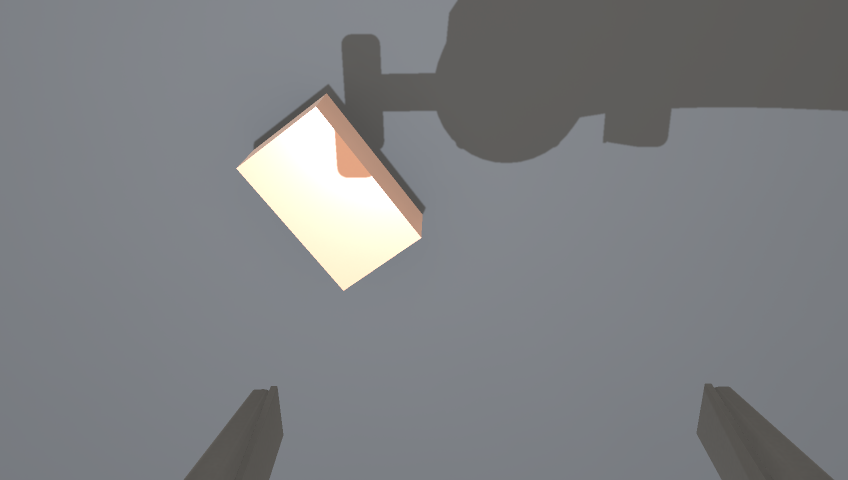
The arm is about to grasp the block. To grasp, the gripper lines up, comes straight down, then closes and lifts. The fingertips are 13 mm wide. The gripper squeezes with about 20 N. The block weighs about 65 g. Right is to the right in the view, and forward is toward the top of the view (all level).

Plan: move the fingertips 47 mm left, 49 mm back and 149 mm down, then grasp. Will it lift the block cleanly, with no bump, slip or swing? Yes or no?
No

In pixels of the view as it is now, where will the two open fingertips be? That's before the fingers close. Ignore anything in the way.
[256, 291] and [455, 290]

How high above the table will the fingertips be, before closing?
11 mm
